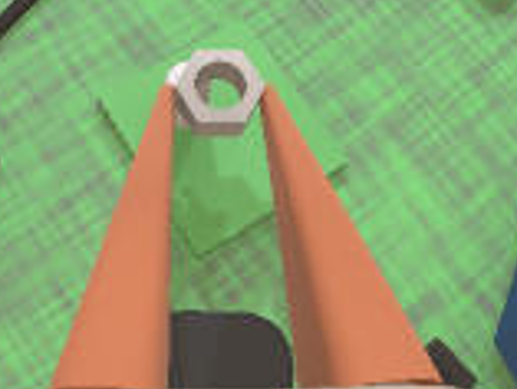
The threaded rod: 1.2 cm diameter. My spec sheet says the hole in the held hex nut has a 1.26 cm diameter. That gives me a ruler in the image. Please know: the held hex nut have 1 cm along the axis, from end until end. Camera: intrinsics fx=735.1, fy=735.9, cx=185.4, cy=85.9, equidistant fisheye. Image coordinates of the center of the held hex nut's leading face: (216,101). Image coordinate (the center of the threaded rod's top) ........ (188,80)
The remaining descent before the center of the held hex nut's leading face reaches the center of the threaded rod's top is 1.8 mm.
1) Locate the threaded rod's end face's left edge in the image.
(166,78)
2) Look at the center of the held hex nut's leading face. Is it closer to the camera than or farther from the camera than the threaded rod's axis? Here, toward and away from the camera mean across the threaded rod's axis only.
closer
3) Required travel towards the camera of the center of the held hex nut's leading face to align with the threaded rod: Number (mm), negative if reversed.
-5.8
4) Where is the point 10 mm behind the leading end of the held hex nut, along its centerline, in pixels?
(220,85)
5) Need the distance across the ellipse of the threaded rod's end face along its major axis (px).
44
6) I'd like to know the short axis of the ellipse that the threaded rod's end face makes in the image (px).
40
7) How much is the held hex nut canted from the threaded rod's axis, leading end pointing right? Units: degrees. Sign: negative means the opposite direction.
-3
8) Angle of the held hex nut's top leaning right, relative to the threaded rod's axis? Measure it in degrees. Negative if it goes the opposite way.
3
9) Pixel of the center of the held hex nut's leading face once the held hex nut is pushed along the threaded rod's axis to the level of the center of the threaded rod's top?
(215,104)
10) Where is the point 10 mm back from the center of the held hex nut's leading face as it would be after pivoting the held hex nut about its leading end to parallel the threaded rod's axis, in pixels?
(218,84)
